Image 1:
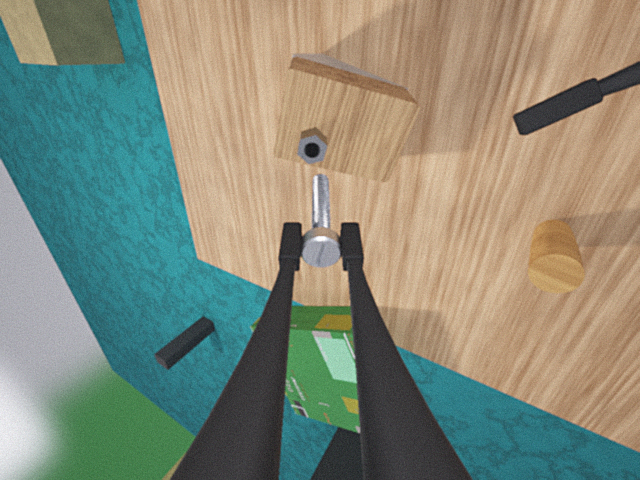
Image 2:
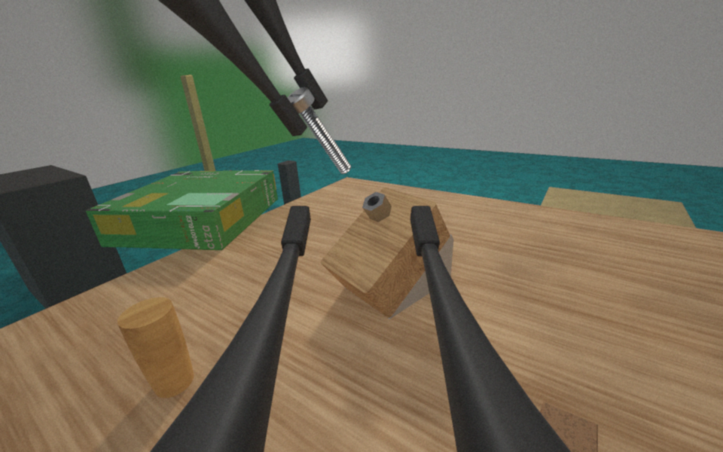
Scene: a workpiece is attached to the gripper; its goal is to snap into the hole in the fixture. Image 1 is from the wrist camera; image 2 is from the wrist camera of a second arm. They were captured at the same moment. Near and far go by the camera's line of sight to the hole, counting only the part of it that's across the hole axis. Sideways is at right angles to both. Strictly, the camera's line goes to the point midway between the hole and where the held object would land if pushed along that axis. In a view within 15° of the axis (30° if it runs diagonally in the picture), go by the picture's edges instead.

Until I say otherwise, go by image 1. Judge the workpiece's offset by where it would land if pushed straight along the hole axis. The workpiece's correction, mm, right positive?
-5.0 mm
